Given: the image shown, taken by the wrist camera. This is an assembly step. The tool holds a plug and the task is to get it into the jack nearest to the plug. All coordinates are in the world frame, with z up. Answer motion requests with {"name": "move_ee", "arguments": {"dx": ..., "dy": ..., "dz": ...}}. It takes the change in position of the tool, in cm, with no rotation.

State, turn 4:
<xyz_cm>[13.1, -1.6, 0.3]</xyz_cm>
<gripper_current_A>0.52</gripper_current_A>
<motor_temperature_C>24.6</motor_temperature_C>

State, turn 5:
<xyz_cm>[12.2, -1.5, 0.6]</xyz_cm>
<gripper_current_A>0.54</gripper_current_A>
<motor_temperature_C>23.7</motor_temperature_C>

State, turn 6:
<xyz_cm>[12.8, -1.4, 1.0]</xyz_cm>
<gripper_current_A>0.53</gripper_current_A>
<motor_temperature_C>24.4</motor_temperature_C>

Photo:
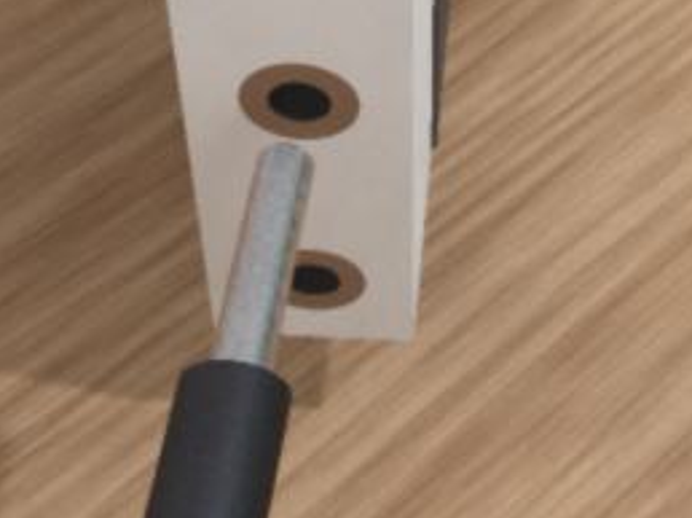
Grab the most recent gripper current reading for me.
0.53 A
